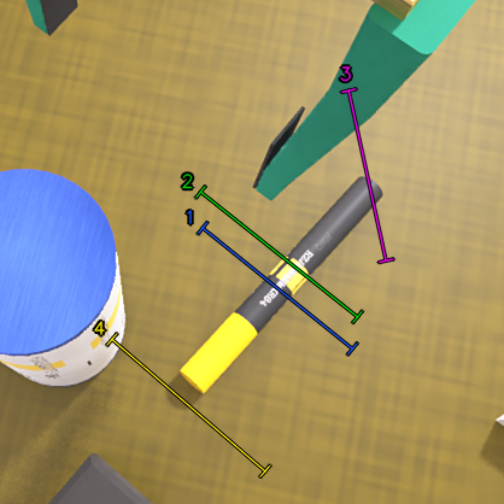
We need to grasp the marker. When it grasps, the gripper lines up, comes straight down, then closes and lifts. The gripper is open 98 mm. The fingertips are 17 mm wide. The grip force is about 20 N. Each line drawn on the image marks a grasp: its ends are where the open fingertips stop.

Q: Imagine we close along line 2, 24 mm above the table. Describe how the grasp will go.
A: The fingers miss it, and close on air.
